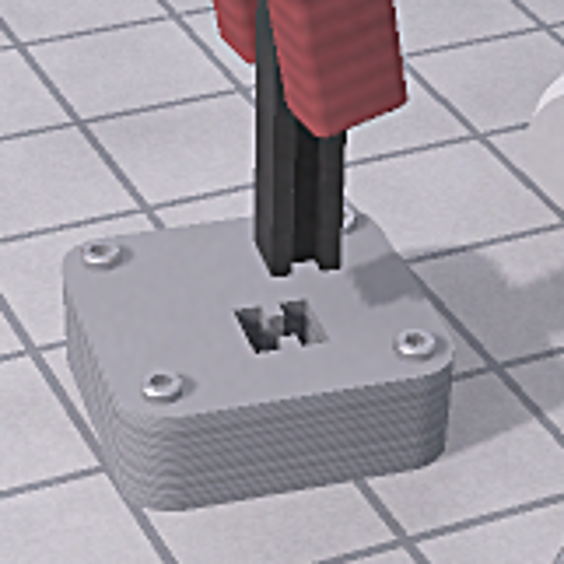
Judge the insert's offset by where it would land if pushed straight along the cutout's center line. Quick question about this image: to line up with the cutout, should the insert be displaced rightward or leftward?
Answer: It should be displaced leftward.

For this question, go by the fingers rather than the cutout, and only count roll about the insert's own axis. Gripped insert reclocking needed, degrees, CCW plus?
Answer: +9.6°

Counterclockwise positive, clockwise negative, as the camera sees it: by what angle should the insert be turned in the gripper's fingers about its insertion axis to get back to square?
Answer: 9.6°

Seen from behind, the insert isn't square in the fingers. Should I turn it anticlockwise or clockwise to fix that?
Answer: anticlockwise
